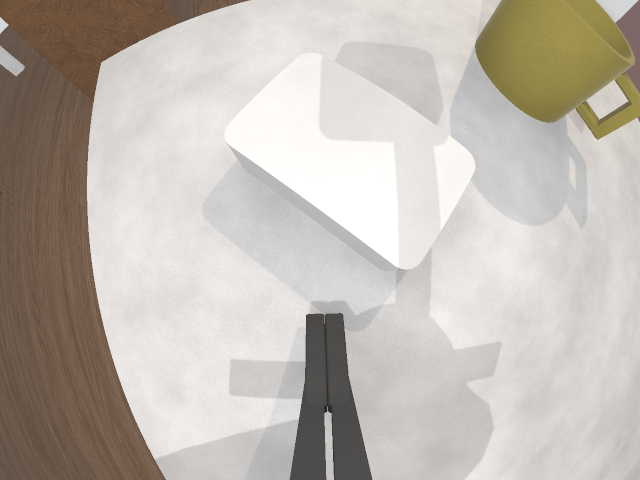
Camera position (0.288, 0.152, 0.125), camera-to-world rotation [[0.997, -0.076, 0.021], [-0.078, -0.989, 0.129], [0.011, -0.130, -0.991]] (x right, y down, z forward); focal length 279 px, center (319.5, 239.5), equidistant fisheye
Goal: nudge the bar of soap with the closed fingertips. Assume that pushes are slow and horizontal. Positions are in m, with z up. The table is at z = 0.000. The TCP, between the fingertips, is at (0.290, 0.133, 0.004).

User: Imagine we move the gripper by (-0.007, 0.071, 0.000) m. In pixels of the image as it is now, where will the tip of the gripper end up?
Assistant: (298, 163)

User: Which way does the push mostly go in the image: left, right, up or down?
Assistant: up

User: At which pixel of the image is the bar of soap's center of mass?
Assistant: (350, 156)

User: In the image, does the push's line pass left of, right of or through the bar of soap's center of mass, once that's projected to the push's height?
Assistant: Left of it

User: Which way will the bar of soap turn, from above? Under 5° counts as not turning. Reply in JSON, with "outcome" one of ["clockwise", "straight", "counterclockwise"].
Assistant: {"outcome": "clockwise"}

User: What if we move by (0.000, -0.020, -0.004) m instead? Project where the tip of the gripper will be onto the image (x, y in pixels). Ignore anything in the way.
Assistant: (327, 360)

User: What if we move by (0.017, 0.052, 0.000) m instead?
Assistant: (352, 198)
